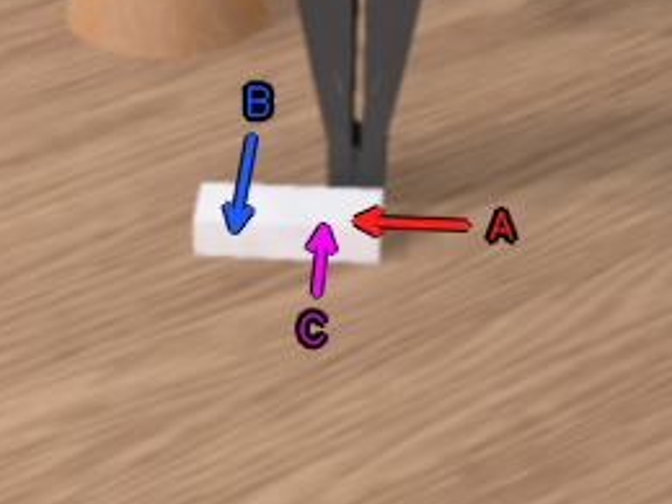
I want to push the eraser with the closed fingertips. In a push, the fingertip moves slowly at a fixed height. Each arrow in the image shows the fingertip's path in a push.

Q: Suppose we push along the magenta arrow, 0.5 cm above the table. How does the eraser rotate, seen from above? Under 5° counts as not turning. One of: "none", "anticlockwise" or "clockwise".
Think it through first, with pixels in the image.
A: The push goes from (316, 293) to (323, 228).
In the image, it goes mostly up.
The center of mass is at (288, 222).
The push's line passes right of the center of mass.
Pushing up, right of the center of mass, turns it counterclockwise.
Answer: anticlockwise
